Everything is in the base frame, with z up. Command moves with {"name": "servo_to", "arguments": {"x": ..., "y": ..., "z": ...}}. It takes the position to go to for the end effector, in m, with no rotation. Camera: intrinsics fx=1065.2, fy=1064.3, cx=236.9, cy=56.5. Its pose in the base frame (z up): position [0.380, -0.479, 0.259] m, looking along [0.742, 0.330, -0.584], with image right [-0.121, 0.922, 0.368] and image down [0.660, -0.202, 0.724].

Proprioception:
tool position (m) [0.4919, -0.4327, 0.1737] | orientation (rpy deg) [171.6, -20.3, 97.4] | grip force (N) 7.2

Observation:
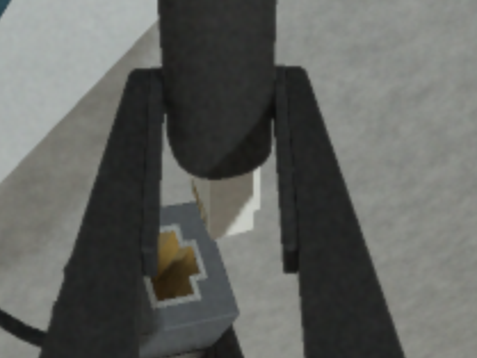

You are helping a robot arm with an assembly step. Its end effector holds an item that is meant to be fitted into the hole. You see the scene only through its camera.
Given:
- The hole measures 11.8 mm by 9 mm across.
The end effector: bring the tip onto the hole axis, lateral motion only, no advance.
{"name": "servo_to", "arguments": {"x": 0.4915, "y": -0.4351, "z": 0.1736}}
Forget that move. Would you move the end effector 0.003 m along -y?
{"name": "servo_to", "arguments": {"x": 0.4919, "y": -0.4357, "z": 0.1737}}
